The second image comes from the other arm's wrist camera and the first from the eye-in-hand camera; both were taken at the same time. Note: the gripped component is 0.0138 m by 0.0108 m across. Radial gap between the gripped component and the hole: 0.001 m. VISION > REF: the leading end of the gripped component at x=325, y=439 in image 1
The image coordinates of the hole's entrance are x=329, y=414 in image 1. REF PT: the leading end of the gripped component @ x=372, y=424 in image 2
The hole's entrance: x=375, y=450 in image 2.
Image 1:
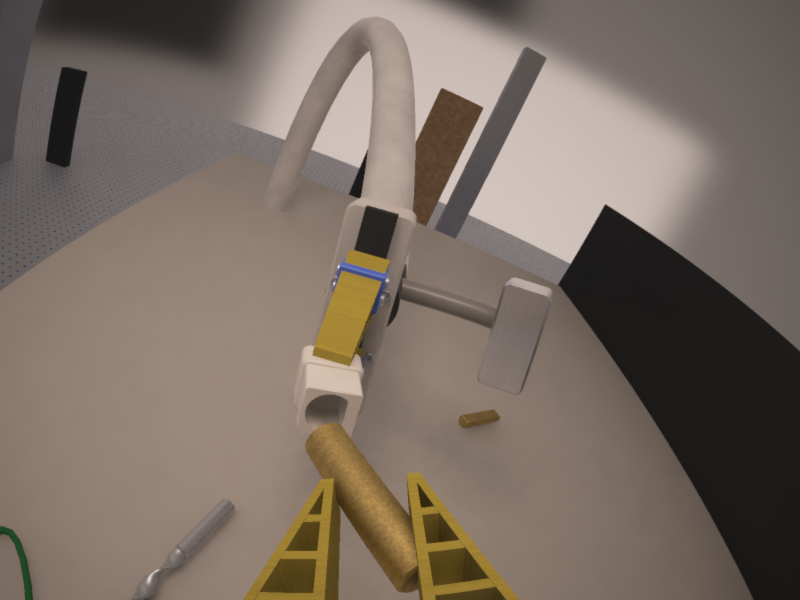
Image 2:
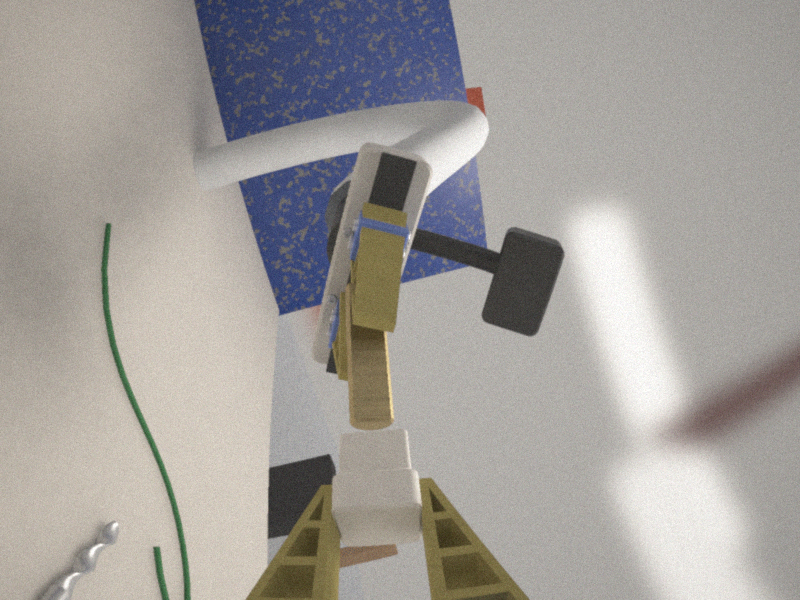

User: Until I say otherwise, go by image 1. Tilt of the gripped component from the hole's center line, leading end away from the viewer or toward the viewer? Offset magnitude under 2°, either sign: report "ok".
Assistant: toward
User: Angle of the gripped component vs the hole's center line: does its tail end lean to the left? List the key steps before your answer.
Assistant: Leading end at x=325, y=439
30 mm back along its center line: x=375, y=511
If it were straight, that would be at x=330, y=514
The difference has a component of 45.9 px to the right
At about 4.01 px/mm, that's 45.9 / 4.01 = 11.4 mm
Its tail end leans asin(11.4 / 30) = 22° that way, so its leading end points to the left
So: no
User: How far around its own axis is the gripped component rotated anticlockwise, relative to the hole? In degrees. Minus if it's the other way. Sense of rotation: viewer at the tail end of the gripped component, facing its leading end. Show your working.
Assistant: Across its leading end, its midline runs from x=311, y=442 to x=339, y=435
Matched to the hole, that would run from x=311, y=441 to x=339, y=437
So it's rolled about 8° anticlockwise
So: +8
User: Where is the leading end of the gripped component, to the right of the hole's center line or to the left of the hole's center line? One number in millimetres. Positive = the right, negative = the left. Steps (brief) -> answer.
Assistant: Leading end at x=325, y=439, hole at x=329, y=414
Gap along the axis ≈ 11.7 mm
Pushed straight in, it lands at x=324, y=416
Its miss has a component of 5.1 px to the left
Scale that way ≈ 3.12 px/mm
Offset = 5.1 / 3.12 = 1.6 mm
So: -1.6
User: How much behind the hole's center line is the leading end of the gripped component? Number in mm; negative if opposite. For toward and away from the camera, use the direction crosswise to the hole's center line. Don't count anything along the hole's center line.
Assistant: +0.5
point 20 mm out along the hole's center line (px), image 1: x=332, y=455
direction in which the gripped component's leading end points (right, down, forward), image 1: [-0.53, -0.43, 0.73]
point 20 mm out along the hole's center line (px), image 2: x=373, y=402
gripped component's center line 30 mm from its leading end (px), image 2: x=366, y=340
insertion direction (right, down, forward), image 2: [0.07, 0.56, -0.83]
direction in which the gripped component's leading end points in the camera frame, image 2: [0.08, 0.84, -0.54]
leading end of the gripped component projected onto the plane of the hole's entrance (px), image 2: x=373, y=454
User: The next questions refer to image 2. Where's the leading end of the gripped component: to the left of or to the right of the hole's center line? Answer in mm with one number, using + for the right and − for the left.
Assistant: -0.8
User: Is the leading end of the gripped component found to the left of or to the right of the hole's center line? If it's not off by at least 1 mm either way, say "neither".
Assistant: neither
